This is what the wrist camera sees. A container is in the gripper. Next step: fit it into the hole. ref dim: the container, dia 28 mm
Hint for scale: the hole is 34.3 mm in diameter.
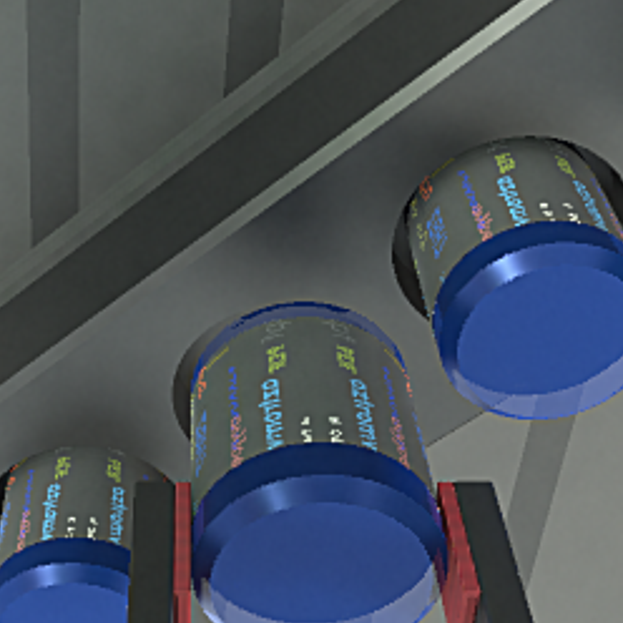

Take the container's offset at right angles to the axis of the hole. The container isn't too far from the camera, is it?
No, it isn't.

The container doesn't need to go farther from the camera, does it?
Yes, it does.

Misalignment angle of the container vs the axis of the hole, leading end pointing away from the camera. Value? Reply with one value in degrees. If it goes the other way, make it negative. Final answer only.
0.8

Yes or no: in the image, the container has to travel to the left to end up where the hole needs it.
Yes

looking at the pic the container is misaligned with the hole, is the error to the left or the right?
to the right

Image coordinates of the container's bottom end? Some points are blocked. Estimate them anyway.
[298, 381]

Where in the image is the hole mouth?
[283, 395]

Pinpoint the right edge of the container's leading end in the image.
[389, 372]

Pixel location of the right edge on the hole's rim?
[395, 384]

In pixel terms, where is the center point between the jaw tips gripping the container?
[311, 511]

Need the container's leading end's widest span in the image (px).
182

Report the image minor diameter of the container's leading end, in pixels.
144

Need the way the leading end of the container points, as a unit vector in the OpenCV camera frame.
[0.00, -0.53, 0.85]

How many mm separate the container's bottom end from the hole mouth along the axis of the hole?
21.0 mm

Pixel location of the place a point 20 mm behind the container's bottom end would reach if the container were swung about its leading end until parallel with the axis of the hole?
[309, 487]

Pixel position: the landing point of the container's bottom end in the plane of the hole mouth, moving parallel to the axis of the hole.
[288, 290]

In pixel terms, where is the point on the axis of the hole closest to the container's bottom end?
[292, 490]
